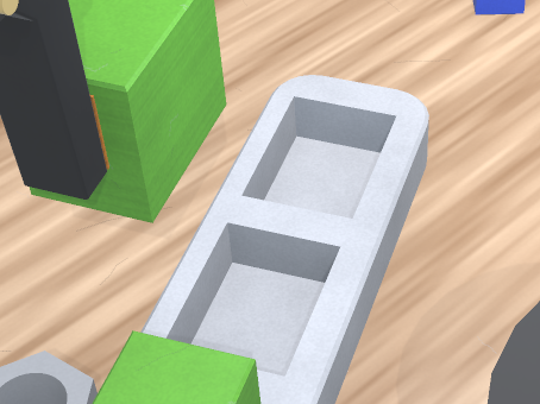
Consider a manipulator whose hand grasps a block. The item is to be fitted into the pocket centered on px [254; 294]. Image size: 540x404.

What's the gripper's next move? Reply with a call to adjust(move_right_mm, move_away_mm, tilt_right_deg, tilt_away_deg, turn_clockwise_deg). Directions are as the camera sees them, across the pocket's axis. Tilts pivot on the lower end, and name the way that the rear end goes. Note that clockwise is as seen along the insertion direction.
adjust(21.6, -11.0, 0, 0, -1)
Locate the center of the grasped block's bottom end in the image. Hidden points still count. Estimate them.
(133, 150)
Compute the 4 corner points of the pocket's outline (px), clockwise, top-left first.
(227, 222), (340, 246), (285, 376), (161, 347)
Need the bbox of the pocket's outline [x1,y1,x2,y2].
[161, 222, 340, 376]
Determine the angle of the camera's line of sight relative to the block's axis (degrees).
49
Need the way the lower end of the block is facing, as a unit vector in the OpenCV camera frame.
[-0.01, 0.68, 0.73]
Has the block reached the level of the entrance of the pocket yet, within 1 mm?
no
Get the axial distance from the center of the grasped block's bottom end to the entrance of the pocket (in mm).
40.3
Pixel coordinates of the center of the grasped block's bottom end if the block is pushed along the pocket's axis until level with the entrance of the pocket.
(158, 275)
